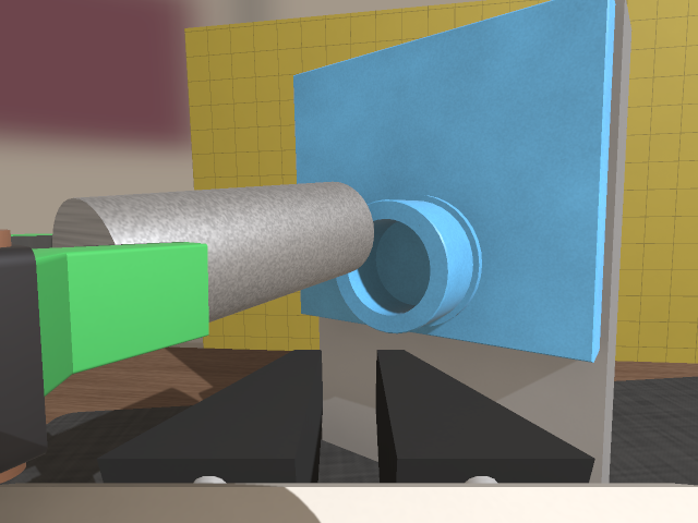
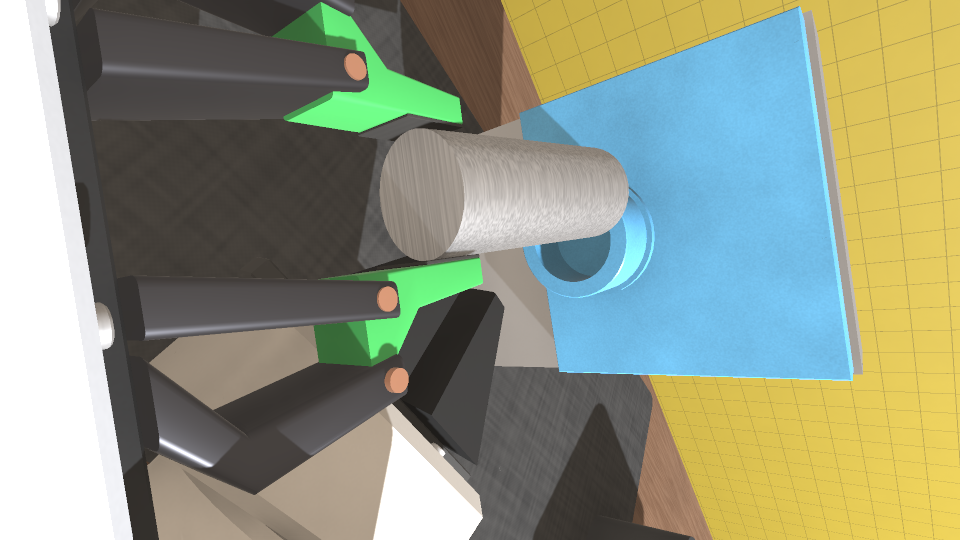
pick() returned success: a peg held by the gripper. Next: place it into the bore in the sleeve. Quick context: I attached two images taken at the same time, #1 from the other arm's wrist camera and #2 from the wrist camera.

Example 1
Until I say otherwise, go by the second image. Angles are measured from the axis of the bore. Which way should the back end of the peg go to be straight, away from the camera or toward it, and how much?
Toward the camera, 5 degrees.

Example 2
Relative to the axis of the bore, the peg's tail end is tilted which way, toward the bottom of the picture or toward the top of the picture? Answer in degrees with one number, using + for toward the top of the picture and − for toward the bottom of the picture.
-1

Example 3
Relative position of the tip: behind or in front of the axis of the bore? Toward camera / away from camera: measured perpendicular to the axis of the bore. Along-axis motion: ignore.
in front
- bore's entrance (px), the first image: (385, 267)
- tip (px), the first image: (335, 228)
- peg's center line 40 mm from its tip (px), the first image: (236, 249)
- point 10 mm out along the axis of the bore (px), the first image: (368, 271)
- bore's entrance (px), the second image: (570, 240)
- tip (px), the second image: (587, 193)
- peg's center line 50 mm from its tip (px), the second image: (489, 194)
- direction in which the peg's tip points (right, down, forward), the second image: [0.68, -0.13, 0.72]
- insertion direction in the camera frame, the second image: [0.62, -0.11, 0.78]
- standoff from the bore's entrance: 7 mm
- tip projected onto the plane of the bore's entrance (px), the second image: (596, 193)
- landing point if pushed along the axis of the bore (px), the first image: (347, 228)
